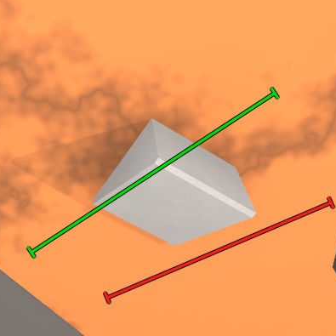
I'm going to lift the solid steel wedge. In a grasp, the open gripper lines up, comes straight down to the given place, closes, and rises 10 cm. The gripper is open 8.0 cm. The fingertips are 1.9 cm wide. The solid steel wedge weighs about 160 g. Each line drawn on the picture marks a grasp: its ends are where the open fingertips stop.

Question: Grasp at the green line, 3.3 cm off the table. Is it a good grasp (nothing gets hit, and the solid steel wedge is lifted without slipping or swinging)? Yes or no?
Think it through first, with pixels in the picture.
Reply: Open fingertips: [31, 252] and [274, 93]
Way in: clear.
Between the pads: nothing. They close 0.6 cm short of it.
Answer: No
